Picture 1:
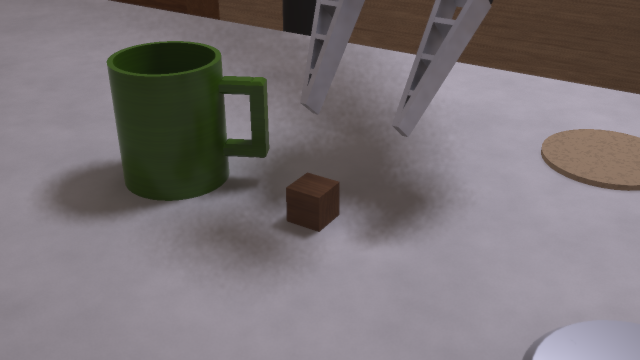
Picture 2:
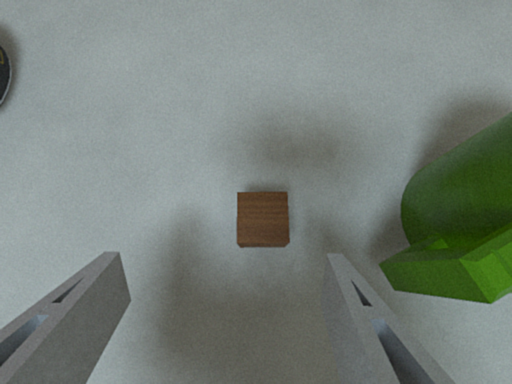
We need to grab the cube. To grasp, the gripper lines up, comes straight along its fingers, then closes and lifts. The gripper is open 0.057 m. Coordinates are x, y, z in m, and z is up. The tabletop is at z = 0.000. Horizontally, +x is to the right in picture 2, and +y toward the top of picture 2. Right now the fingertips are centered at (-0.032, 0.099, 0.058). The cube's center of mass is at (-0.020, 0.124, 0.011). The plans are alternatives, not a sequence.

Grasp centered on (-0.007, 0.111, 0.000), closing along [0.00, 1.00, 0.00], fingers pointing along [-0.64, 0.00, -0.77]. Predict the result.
A finger hits the mug on the way in.

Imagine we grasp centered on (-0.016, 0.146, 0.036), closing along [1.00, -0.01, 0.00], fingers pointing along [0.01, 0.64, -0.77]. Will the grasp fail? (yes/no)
yes

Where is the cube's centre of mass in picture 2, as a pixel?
(262, 221)

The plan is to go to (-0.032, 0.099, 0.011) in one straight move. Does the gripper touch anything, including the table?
No.

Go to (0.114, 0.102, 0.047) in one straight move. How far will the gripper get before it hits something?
About 0.028 m

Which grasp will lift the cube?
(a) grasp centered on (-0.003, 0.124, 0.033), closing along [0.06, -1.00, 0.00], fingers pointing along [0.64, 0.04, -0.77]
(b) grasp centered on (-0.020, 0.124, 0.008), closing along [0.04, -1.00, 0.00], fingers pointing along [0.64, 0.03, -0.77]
(b)
